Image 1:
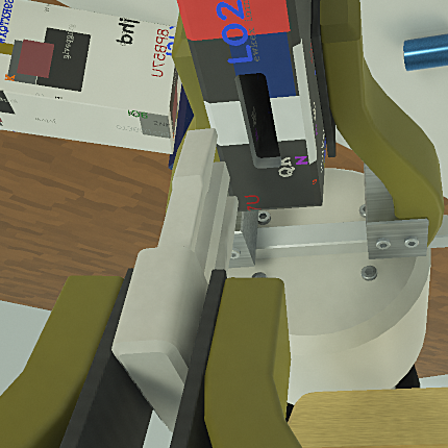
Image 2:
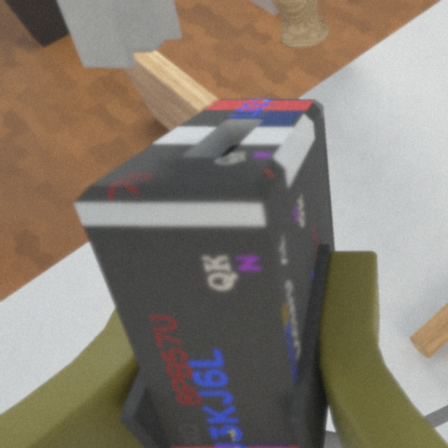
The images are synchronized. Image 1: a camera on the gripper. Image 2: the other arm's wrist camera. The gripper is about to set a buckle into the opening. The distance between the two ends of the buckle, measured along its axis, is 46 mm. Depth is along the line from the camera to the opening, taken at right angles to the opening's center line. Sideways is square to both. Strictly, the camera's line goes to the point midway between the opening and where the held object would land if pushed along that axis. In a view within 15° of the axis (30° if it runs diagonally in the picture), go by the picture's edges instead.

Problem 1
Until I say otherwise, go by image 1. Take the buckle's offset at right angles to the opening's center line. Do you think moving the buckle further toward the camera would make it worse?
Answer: No
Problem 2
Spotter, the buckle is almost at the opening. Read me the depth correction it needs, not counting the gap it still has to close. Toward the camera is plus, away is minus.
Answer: +5.3 mm
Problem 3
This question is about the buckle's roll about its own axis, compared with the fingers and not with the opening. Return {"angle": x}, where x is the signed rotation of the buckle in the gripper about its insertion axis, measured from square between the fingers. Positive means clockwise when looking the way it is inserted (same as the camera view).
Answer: {"angle": -6}
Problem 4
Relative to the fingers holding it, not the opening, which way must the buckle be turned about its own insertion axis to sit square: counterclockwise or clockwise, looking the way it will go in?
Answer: Clockwise
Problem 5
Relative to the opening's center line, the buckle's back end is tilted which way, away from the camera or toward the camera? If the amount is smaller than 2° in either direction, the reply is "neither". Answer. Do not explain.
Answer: away
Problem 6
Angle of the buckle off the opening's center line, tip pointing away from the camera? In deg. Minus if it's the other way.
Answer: -5
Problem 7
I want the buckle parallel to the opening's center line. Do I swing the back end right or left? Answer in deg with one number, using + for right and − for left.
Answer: -3
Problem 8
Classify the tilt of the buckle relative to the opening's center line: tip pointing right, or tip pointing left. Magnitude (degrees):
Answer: left, 3°
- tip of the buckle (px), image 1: (214, 169)
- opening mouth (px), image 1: (259, 123)
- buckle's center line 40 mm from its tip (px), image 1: (177, 355)
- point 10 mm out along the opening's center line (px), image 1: (253, 153)
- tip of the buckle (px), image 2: (138, 50)
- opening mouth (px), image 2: (226, 135)
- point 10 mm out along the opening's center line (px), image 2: (210, 50)
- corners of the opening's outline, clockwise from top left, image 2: (179, 157), (226, 119), (263, 119), (226, 157)
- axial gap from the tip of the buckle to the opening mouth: 10.2 mm
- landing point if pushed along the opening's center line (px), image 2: (162, 140)
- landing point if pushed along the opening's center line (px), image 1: (222, 138)
